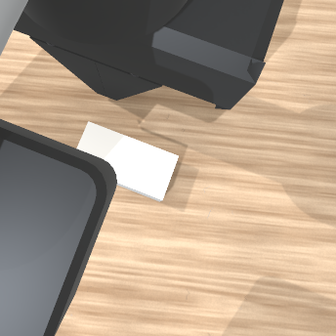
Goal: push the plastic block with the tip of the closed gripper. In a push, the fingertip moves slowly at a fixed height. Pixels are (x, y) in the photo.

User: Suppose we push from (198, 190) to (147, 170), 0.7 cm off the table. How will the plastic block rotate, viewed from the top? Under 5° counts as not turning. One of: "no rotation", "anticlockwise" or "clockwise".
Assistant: no rotation
